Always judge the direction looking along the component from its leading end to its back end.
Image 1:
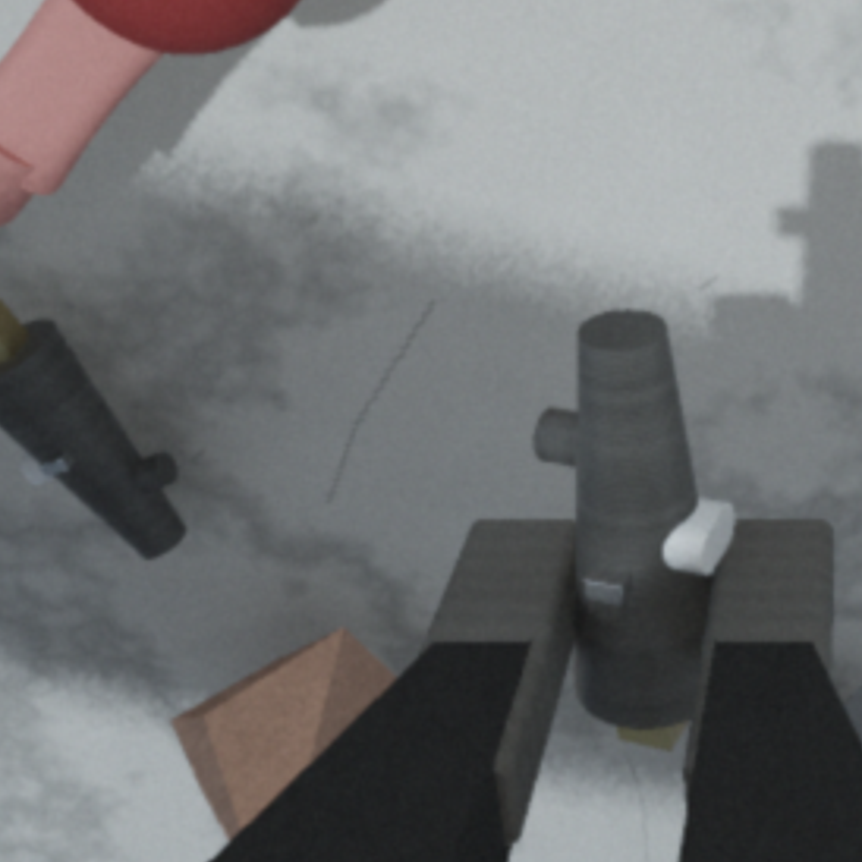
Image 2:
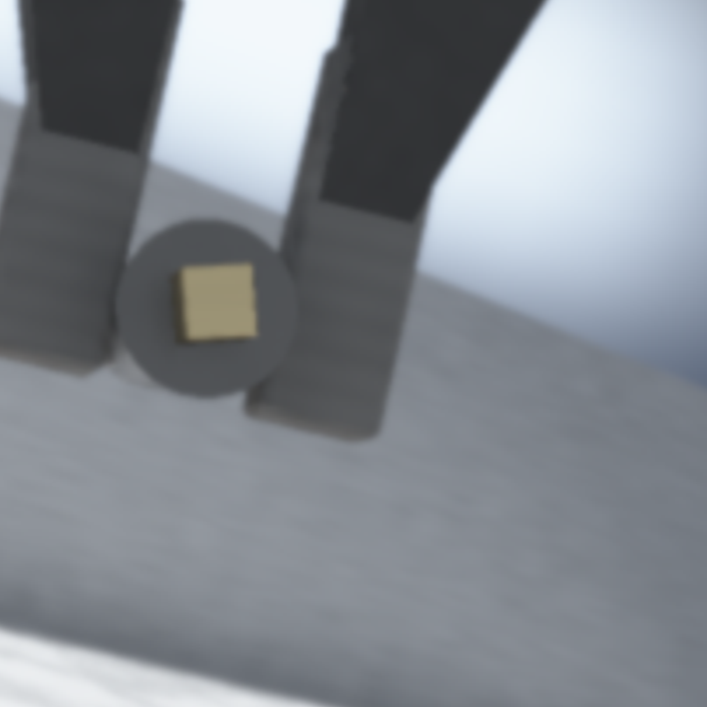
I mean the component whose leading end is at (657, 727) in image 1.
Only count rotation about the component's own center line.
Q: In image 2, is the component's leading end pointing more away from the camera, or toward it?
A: Toward
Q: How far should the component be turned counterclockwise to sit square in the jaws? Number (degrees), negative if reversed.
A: -17
